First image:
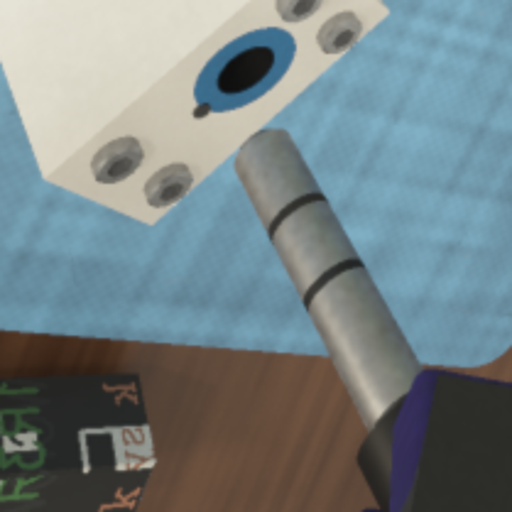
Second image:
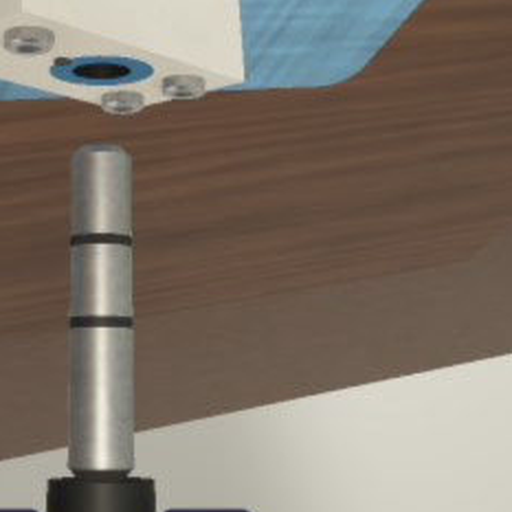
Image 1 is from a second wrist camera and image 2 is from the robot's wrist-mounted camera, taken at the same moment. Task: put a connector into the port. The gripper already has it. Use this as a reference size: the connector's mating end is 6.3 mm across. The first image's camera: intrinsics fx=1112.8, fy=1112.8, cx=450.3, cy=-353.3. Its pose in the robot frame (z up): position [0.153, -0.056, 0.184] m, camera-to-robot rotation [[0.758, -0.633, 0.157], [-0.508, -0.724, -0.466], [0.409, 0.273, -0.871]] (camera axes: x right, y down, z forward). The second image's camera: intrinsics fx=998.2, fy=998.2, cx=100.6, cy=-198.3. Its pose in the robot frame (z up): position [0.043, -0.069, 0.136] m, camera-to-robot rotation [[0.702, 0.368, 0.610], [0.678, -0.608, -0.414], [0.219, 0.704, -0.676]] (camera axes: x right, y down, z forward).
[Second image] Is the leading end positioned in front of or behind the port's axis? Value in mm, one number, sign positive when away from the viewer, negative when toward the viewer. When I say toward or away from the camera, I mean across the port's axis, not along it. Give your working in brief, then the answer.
The second image: leading end at (101, 148), port at (101, 71)
The first image: leading end at (258, 144), port at (246, 70)
Let g be the gap along the axis, d the offset away from the second image's camera, and s the offset to the right in the second image
s ≈ -0.1 mm
In the second image it looks 8.2 mm out along the axis: 0.96 g + 0.28 d = 8.2
In the first image it looks -2.5 mm across the axis (right is positive): 0.86 d + 0.5 s = -2.5
Solving: g = 9.4 mm, d = -2.8 mm
Final answer: -2.8
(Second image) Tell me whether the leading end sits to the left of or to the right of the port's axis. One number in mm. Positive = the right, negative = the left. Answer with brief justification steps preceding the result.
Leading end at (101, 148), port at (101, 71)
Gap along the axis ≈ 9.3 mm
Pushed straight in, it lands at (101, 63)
Its miss has a component of 0.4 px to the left
Scale that way ≈ 8.67 px/mm
Offset = 0.4 / 8.67 = 0.0 mm
Final answer: 0.0
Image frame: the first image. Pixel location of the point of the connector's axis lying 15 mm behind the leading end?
(326, 269)
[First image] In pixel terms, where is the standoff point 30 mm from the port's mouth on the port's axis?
(382, 311)
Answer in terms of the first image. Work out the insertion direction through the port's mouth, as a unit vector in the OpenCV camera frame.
[-0.55, -0.48, 0.69]
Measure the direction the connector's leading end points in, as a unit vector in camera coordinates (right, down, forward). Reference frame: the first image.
[-0.55, -0.48, 0.69]
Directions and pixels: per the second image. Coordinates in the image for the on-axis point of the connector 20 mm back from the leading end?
(101, 357)
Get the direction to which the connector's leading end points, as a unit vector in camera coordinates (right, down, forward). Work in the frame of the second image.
[0.00, -0.86, 0.52]
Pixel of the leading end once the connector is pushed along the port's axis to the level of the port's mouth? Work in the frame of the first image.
(222, 77)
